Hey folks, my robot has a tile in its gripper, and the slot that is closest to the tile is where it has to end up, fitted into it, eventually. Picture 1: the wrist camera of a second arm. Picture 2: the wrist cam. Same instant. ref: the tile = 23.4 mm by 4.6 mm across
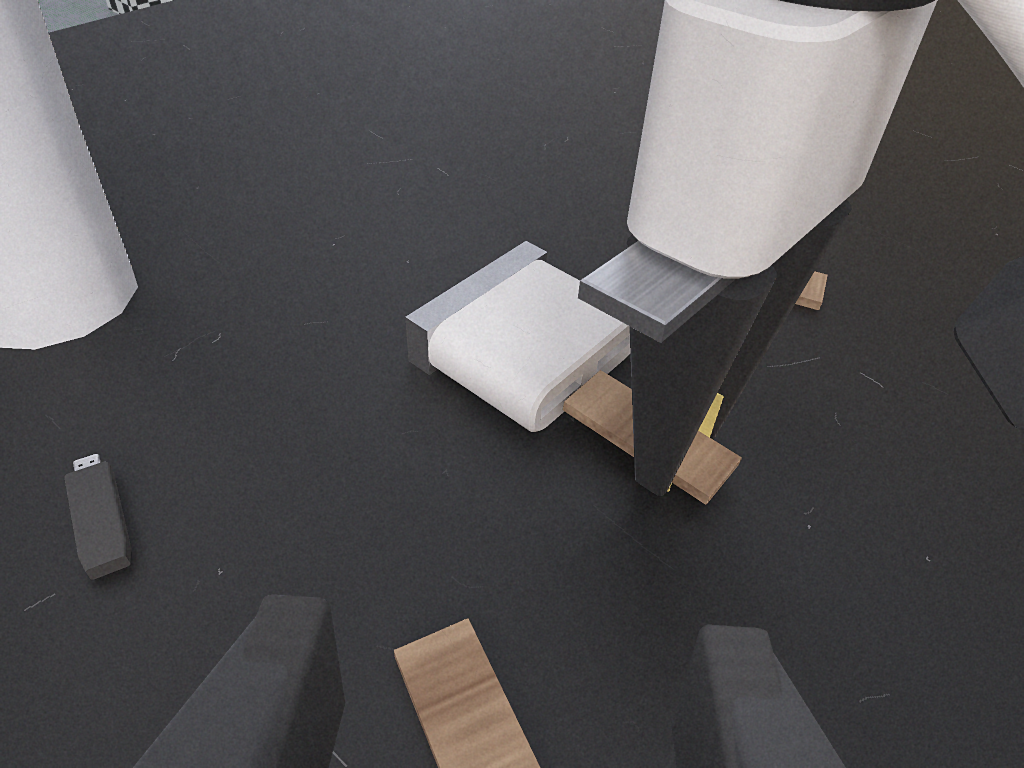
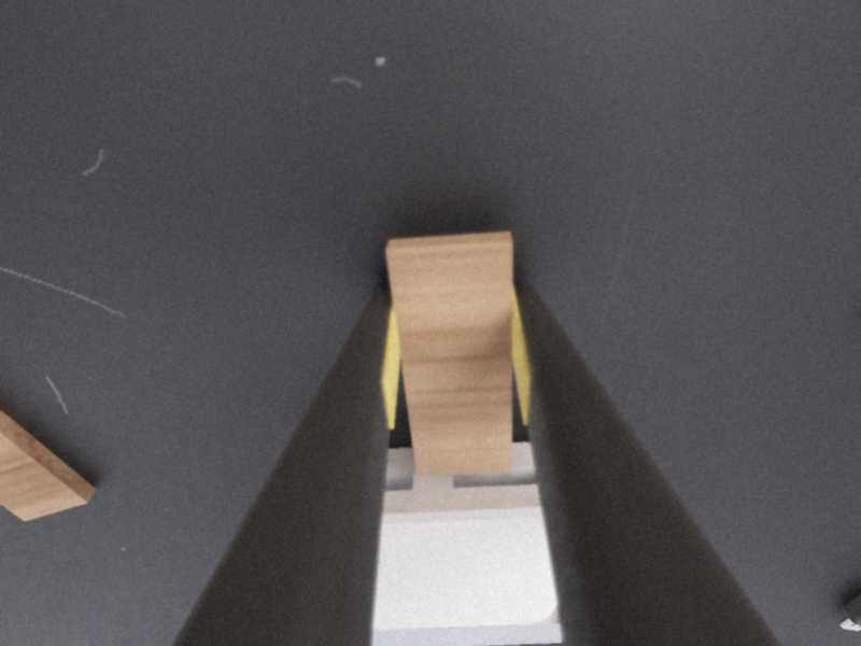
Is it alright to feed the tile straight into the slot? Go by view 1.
Not yet. Swing the tile's rear end 2° closer to the camera, pivoting on its tip. Move the tile 6.2 mm down in the image and 7.2 mm closer to the camera. Then guide it straight in.
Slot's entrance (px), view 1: x=561, y=396
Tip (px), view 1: x=581, y=389
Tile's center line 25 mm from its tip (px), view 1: x=635, y=424
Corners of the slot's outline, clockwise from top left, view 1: x=541, y=408, x=582, y=374, x=580, y=385, x=540, y=419
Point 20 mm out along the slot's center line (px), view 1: x=605, y=423
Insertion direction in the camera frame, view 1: [-0.75, -0.49, 0.44]
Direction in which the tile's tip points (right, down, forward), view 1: [-0.76, -0.51, 0.40]
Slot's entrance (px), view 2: x=501, y=476
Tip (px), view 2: x=463, y=467
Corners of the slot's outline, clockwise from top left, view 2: x=452, y=469, x=548, y=465, x=553, y=483, x=453, y=488
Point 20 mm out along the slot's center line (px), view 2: x=502, y=420
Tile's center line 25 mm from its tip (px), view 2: x=458, y=391
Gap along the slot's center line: 2.3 mm
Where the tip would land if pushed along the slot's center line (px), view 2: x=464, y=473
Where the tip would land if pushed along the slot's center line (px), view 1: x=576, y=386
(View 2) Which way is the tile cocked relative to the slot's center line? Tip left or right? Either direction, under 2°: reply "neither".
neither
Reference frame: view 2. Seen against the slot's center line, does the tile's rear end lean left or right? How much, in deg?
1° left
